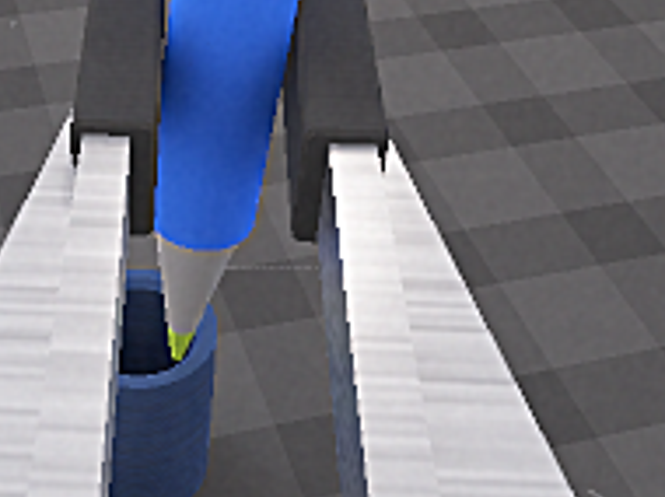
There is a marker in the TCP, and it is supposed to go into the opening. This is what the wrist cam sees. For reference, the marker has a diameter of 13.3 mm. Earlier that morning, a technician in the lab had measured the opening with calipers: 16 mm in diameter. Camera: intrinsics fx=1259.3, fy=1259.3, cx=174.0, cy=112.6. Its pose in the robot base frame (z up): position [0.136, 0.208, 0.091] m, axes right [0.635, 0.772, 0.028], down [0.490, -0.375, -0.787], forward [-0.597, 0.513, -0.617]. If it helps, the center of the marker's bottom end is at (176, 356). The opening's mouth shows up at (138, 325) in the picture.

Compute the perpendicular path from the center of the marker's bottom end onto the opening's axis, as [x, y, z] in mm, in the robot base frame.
[-7.9, -0.4, 0.0]

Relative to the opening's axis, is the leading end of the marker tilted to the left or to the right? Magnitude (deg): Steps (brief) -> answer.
Leading end at (176, 356)
50 mm back along its center line: (225, 55)
If it were straight, that would be at (190, 51)
The difference has a component of 35.1 px to the right
At about 9.14 px/mm, that's 35.1 / 9.14 = 3.8 mm
Its rear end leans asin(3.8 / 50) = 4° that way, so its leading end points to the left
=> Left, 4 degrees

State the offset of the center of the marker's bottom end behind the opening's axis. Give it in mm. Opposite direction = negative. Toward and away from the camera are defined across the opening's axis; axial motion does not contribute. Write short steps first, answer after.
Leading end at (176, 356), opening at (138, 325)
Gap along the axis ≈ 0.6 mm
Pushed straight in, it lands at (176, 359)
Its miss has a component of 32.6 px toward the viewer
Scale that way ≈ 5.59 px/mm
Offset = 32.6 / 5.59 = 5.8 mm
=> -5.8

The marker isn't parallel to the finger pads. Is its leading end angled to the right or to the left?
Left

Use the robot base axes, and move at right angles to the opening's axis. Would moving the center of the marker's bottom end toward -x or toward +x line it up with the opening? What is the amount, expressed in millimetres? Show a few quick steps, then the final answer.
Move to the right ≈ -5.4 mm, along [0.64, 0.77, 0.00]
Move away from the viewer ≈ 5.8 mm, along [-0.77, 0.64, 0.00]
x: -5.4 × 0.64 + 5.8 × -0.77 = -7.9 mm
=> -x, 7.9 mm

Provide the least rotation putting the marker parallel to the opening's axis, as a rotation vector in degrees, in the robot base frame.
[3, -3, 0]

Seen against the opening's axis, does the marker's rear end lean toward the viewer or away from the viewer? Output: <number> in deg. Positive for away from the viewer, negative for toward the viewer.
0

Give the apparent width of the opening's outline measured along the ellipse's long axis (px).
116 px

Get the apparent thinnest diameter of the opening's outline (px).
87 px

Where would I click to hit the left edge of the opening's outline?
(80, 323)

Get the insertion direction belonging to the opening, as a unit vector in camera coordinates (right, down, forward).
[-0.03, 0.79, 0.62]
